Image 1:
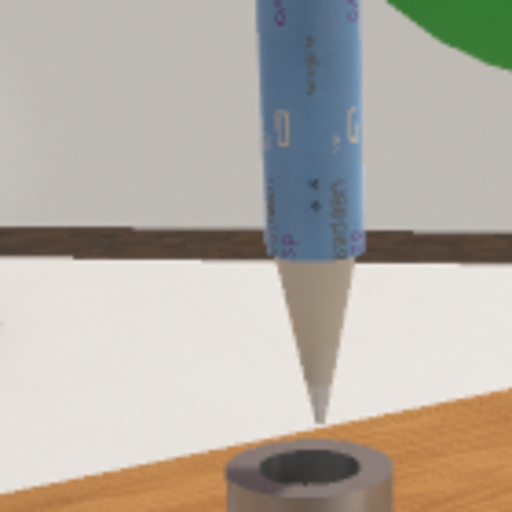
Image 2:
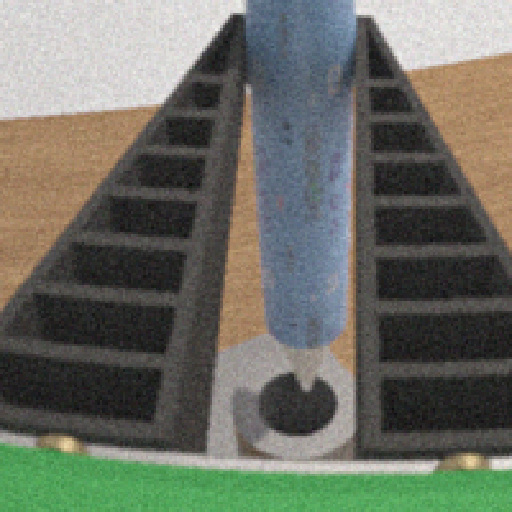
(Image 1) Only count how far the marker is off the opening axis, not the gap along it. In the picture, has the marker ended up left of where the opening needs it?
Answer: No
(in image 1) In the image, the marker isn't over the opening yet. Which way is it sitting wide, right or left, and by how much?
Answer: Right, 2 mm
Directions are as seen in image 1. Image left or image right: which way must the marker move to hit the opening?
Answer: Image left
